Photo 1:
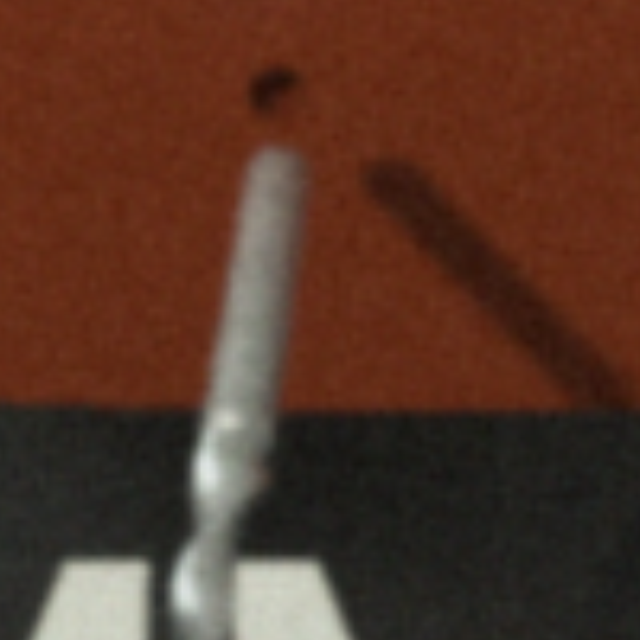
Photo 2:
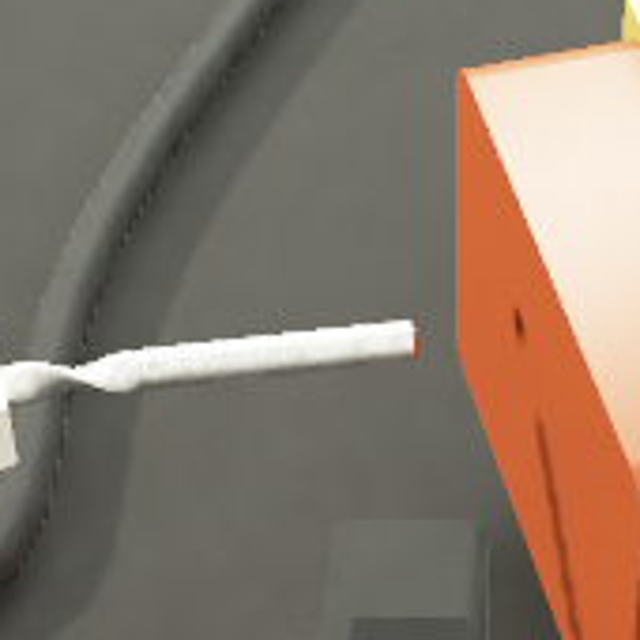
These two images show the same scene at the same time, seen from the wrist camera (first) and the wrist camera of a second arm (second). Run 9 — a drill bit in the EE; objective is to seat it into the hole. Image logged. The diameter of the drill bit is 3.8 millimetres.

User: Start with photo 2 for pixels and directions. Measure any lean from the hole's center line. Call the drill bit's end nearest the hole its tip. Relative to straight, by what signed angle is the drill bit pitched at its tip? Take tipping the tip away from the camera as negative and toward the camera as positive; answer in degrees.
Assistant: +4°
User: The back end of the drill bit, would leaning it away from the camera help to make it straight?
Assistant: No
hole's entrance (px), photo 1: (279, 94)
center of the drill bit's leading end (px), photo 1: (280, 171)
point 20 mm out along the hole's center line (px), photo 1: (289, 286)
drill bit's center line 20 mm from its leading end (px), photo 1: (247, 379)
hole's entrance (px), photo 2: (519, 328)
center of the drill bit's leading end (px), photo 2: (415, 340)
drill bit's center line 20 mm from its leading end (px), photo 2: (197, 364)
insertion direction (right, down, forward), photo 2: [0.96, -0.17, 0.23]
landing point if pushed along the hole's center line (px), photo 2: (519, 319)
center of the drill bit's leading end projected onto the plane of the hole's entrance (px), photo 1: (276, 81)
